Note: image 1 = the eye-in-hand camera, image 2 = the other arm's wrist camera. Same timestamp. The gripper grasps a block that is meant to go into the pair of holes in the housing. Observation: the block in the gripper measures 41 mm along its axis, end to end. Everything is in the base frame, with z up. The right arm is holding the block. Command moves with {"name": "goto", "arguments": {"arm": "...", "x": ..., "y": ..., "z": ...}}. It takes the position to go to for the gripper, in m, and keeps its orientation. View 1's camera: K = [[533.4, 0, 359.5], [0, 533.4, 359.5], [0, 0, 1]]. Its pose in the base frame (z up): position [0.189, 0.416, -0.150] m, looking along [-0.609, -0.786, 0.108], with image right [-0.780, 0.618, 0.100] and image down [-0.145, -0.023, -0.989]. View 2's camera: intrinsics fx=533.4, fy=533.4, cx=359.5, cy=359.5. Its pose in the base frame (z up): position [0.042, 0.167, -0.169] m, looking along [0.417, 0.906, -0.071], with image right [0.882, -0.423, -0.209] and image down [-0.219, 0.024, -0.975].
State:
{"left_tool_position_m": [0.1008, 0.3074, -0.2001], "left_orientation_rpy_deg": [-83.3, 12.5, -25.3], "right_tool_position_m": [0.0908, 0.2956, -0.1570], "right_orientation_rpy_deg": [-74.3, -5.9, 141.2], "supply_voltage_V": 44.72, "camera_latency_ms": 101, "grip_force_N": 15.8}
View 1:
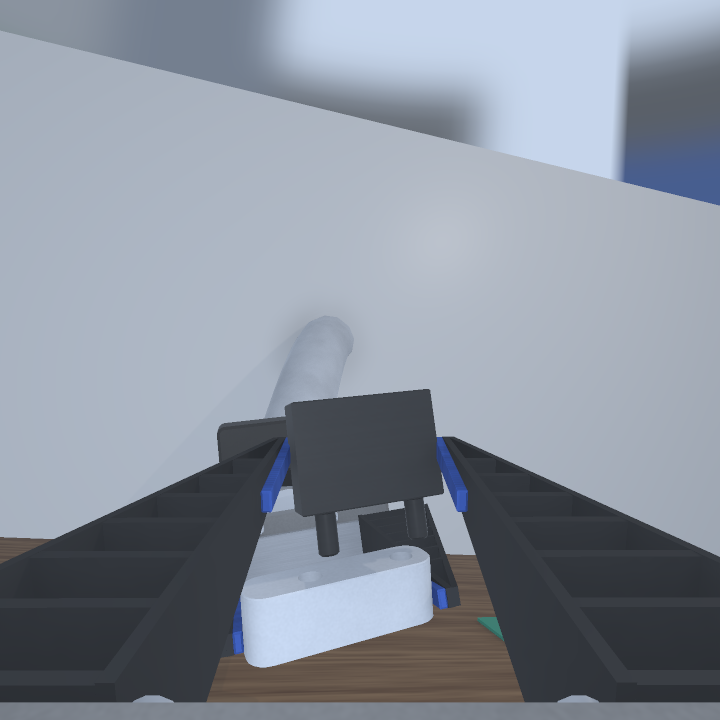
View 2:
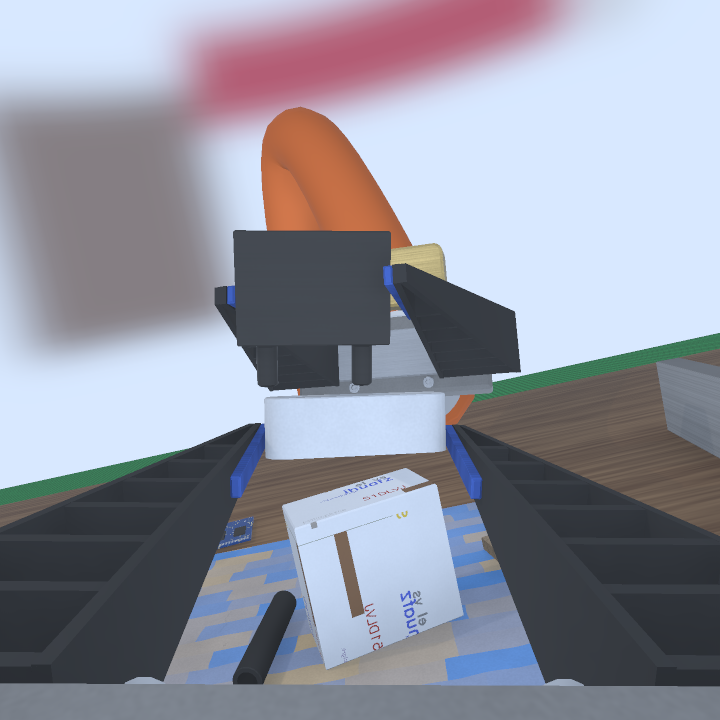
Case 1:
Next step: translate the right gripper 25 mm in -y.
{"name": "goto", "arguments": {"arm": "right", "x": 0.0908, "y": 0.2706, "z": -0.1570}}
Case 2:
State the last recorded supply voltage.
44.72 V
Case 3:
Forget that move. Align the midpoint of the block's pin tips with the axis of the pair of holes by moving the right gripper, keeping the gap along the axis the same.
{"name": "goto", "arguments": {"arm": "right", "x": 0.0977, "y": 0.2963, "z": -0.1584}}
